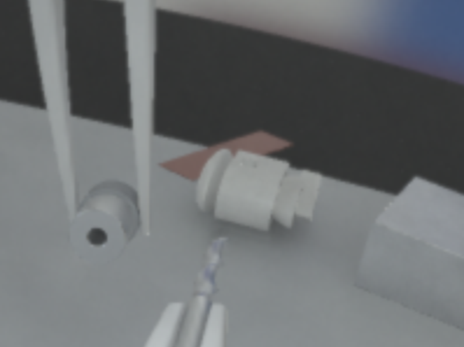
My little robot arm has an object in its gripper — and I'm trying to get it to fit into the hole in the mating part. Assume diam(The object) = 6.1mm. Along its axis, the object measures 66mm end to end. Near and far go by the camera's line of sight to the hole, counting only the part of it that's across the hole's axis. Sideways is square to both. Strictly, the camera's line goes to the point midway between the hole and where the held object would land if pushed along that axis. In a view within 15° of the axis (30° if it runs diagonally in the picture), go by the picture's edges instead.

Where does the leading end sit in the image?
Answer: (219, 243)
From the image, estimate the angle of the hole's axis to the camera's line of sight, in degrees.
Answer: 26 degrees
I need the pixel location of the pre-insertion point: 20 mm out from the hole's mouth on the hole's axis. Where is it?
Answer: (83, 259)
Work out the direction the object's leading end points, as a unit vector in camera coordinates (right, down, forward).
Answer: [-0.01, -0.45, 0.89]
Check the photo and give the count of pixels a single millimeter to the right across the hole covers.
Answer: 2.7
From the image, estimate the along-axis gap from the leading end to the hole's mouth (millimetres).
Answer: 65.9 mm
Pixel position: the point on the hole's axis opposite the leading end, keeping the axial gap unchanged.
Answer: (47, 323)
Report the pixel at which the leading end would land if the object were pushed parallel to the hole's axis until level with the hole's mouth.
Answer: (233, 171)
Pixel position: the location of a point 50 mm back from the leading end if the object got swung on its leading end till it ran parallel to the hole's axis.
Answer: (201, 336)
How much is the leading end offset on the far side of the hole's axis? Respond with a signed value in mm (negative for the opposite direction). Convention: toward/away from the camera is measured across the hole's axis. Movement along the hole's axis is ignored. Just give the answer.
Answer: -43.7
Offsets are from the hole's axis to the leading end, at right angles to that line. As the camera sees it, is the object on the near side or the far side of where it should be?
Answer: the near side
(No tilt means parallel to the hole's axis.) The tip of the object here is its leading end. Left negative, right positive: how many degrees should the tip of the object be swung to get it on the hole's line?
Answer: -2°
